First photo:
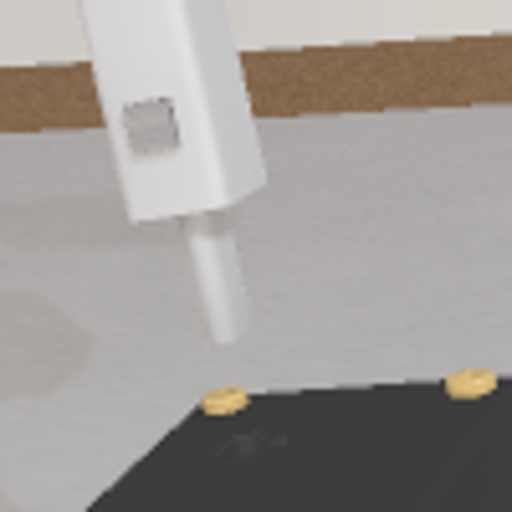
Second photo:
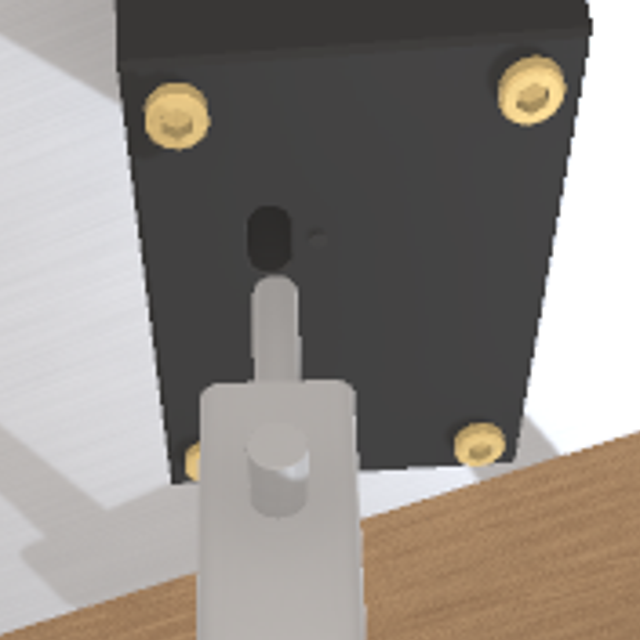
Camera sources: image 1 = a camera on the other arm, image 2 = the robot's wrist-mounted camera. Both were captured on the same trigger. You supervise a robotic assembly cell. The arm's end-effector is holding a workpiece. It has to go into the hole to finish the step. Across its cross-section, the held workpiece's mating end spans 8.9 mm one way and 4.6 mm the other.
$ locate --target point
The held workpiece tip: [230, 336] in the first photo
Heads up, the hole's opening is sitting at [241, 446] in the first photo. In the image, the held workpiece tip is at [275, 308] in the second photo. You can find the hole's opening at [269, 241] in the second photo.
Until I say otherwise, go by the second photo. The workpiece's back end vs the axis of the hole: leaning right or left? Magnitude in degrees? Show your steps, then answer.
Tip at [275, 308]
30 mm back along its center line: [279, 531]
If it were straight, that would be at [292, 536]
The difference has a component of 12.2 px left
At about 10.4 px/mm, that's 12.2 / 10.4 = 1.2 mm
Its back end leans asin(1.2 / 30) = 2° that way, so its tip points right
Final answer: left, 2°
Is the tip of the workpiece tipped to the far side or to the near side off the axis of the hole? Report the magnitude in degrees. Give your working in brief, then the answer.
If it were straight, the workpiece would be seen about 44° from end-on
It's seen about 42° from end-on
Its back end leans 44 - 42 = 2° to the near side, so its tip points to the far side
Final answer: far side, 2°
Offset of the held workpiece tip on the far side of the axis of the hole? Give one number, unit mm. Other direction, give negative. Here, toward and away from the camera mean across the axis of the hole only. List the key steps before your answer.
The second photo: tip at [275, 308], hole at [269, 241]
The first photo: tip at [230, 336], hole at [241, 446]
Let g be the gap along the axis, d the offset away from the second photo's camera, and s the offset to the right in the second photo
s ≈ 0.2 mm
In the second photo it looks 6.6 mm out along the axis: 0.67 g + 0.75 d = 6.6
In the first photo it looks 14.4 mm out along the axis: 0.95 g - 0.28 d - 0.12 s = 14.4
Solving: g = 14.1 mm, d = -3.8 mm
Final answer: -3.8
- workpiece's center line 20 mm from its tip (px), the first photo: [196, 190]
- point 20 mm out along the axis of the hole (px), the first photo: [210, 302]
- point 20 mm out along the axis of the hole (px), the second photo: [278, 376]
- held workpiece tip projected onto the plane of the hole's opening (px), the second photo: [269, 213]
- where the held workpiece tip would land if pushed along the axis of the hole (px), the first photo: [252, 436]
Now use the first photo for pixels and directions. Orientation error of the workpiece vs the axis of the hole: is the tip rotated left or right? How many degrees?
right, 1°
